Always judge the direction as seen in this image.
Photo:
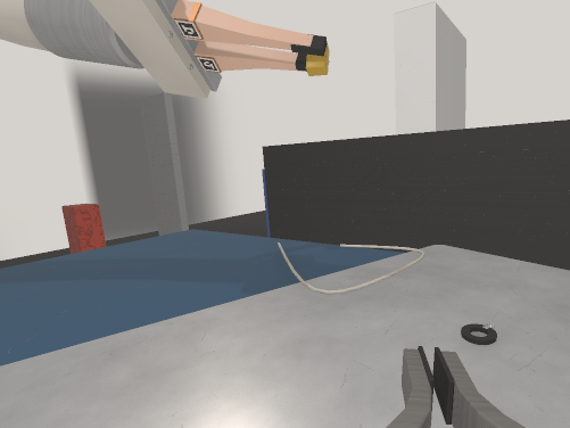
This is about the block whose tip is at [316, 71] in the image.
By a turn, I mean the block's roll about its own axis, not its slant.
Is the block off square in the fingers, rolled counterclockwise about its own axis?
Yes
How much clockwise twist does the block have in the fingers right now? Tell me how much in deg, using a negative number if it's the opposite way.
-7.5
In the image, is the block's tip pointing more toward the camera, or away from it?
Toward
